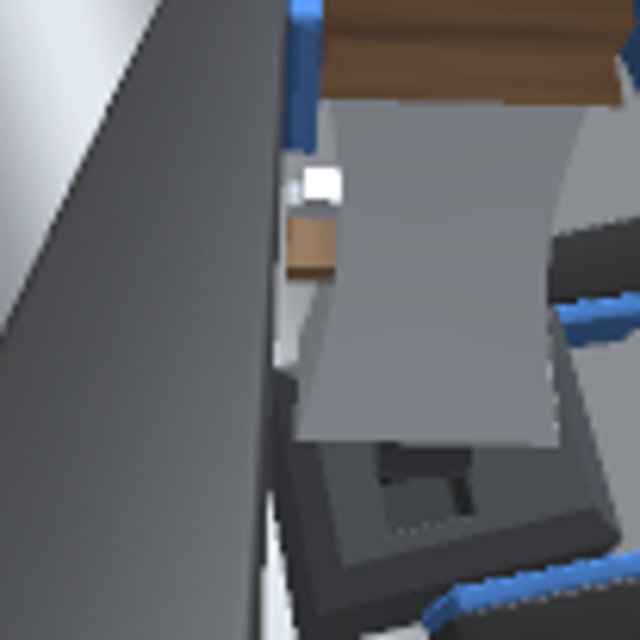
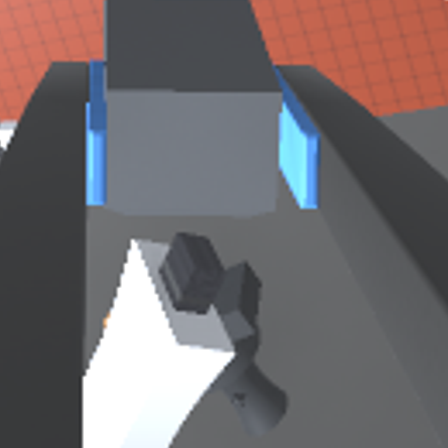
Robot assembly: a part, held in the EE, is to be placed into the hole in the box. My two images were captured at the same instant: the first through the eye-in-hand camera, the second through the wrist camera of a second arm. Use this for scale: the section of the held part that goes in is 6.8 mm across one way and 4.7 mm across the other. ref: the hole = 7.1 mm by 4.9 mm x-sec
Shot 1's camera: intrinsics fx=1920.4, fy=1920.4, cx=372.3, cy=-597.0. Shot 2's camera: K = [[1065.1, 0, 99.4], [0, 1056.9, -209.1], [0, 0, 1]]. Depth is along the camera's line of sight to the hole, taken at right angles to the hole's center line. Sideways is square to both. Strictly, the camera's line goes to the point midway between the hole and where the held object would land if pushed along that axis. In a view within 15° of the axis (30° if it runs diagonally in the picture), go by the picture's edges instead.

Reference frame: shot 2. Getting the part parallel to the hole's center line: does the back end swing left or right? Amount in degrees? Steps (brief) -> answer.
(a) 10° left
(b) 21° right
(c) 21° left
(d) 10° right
Tip at (202, 251)
20 mm back along its center line: (140, 377)
If it were straight, that would be at (196, 386)
The difference has a component of 55.5 px left
At about 7.7 px/mm, that's 55.5 / 7.7 = 7.2 mm
Its back end leans asin(7.2 / 20) = 21° that way, so its tip points right
Answer: b

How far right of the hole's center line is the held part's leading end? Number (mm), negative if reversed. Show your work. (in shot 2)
Tip at (202, 251), hole at (202, 150)
Gap along the axis ≈ 16.2 mm
Pushed straight in, it lands at (207, 136)
Its miss has a component of 4.4 px right
Scale that way ≈ 8.23 px/mm
Offset = 4.4 / 8.23 = 0.5 mm
Answer: +0.5

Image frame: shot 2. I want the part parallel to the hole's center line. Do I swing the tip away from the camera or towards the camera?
towards

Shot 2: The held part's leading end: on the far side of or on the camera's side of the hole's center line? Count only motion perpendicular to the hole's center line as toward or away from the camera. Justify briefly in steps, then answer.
Shot 2: tip at (202, 251), hole at (202, 150)
Shot 1: tip at (420, 450), hole at (424, 490)
Let g be the gap along the axis, d the offset away from shot 2's camera, and s the offset to the right in shot 2
s ≈ 0.5 mm
In shot 2 it looks 12.3 mm out along the axis: 0.86 g - 0.51 d = 12.3
In shot 1 it looks -1.6 mm across the axis (right is positive): -0.62 d + 0.79 s = -1.6
Solving: g = 16.2 mm, d = 3.2 mm
Answer: far side

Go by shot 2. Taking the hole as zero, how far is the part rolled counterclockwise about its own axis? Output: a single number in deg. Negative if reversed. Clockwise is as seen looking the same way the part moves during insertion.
-15

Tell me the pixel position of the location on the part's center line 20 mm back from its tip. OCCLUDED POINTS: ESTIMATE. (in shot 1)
(438, 254)

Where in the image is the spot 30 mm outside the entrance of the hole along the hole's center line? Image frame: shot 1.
(491, 365)

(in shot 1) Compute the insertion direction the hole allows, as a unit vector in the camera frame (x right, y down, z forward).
[-0.13, 0.69, 0.71]

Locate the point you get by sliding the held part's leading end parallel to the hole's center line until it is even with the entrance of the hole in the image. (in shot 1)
(390, 511)
